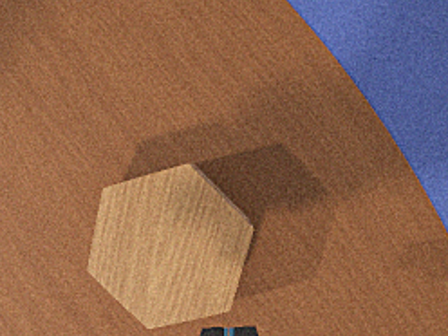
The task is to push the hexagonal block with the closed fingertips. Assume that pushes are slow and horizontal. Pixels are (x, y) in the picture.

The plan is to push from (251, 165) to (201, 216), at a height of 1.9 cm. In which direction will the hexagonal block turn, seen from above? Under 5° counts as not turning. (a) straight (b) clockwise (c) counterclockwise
a
